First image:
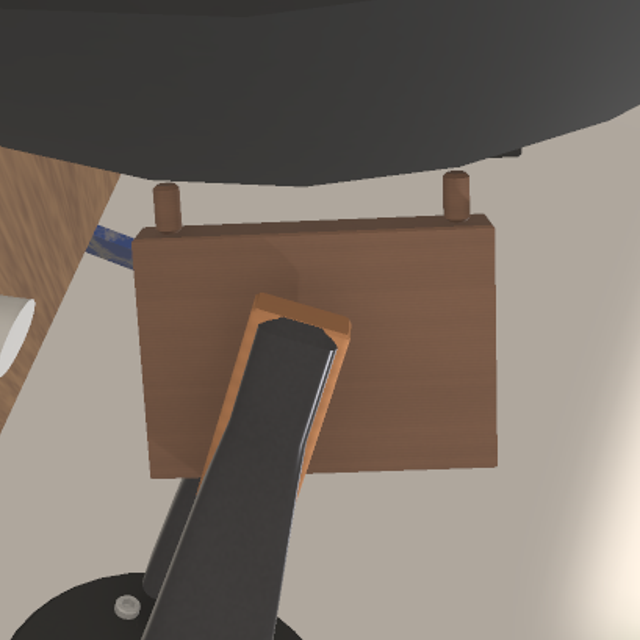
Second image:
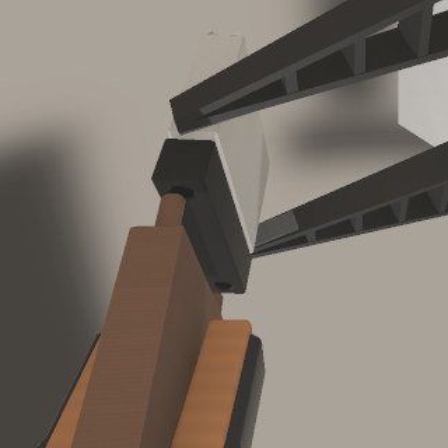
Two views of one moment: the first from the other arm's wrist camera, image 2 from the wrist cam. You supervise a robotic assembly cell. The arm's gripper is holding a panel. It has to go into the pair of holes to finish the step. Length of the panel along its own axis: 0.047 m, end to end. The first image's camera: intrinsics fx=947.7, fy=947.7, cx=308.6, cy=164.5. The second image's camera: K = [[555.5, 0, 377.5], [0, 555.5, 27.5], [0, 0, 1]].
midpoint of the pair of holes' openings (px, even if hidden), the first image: [337, 156]
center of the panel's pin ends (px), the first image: [310, 178]
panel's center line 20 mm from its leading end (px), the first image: [316, 302]
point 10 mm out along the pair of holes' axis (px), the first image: [340, 218]
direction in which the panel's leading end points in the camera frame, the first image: [-0.05, -0.98, -0.18]
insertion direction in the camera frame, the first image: [-0.05, -0.96, -0.27]
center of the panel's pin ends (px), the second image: [197, 252]
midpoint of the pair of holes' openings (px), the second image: [205, 246]
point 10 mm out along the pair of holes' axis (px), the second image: [192, 294]
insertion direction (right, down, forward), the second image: [0.03, -0.70, 0.71]
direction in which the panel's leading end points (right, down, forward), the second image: [-0.06, -0.70, 0.71]
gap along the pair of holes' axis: 3 mm
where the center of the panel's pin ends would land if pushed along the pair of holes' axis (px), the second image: [201, 236]
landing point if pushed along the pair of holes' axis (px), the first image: [309, 158]

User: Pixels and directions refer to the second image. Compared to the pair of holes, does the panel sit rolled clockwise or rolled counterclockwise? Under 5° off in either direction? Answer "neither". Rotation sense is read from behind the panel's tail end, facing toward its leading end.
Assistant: neither

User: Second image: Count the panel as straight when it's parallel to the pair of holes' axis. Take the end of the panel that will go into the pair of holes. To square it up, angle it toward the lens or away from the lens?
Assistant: Toward the lens

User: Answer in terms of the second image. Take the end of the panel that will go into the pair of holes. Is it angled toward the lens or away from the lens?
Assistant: Away from the lens

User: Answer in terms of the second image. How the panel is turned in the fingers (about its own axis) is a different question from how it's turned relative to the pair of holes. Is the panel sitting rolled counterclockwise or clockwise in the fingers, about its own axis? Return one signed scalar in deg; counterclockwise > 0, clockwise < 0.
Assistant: -2

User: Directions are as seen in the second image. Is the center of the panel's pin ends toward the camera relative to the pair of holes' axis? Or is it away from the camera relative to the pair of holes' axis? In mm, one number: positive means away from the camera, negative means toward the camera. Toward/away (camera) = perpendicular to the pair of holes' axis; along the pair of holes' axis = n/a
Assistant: -4

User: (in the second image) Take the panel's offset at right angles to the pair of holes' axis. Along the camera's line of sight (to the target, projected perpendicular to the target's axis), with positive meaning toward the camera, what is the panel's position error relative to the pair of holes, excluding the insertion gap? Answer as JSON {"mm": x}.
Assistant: {"mm": 4}

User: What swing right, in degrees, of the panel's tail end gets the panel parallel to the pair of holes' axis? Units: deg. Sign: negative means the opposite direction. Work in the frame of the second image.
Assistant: -5

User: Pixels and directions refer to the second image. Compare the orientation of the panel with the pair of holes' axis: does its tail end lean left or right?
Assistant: right
